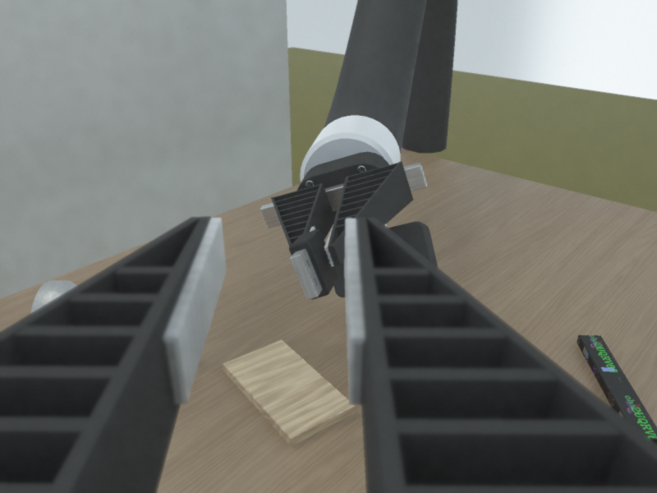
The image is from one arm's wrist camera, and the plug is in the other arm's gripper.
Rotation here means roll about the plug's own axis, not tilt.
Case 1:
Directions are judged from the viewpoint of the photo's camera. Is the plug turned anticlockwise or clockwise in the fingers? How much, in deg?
4° anticlockwise
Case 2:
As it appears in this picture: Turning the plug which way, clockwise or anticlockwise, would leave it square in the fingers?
clockwise
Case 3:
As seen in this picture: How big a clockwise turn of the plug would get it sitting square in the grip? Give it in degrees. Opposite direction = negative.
+4
